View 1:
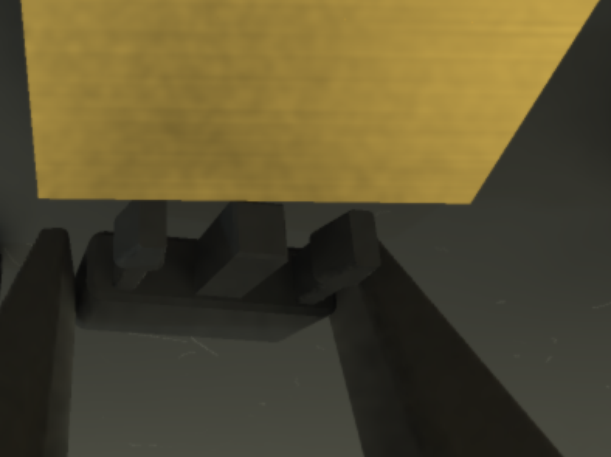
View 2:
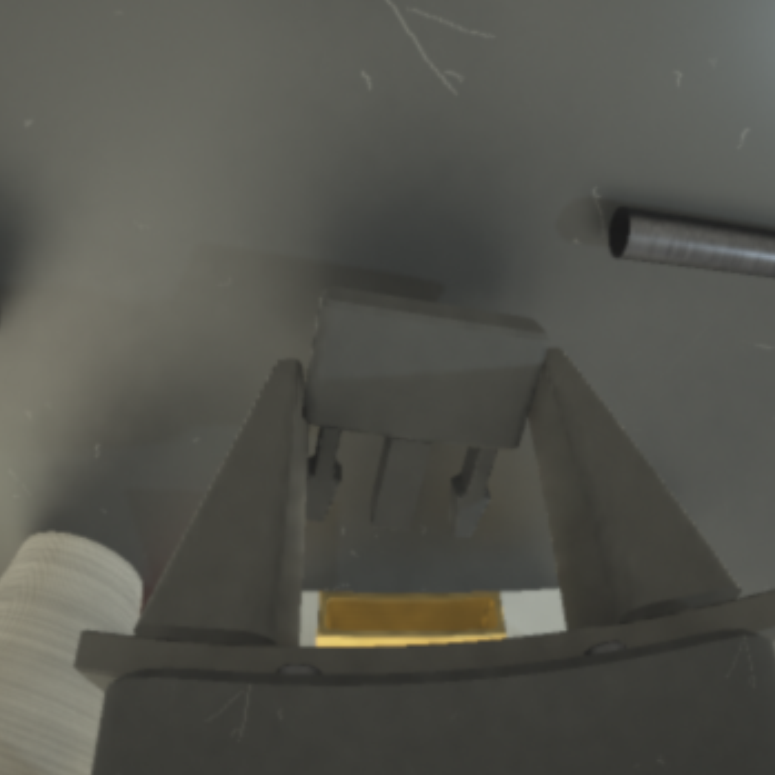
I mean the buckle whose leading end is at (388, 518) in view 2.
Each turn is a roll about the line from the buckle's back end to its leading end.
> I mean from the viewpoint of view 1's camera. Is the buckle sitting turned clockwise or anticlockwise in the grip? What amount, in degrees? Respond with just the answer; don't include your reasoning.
3 deg clockwise
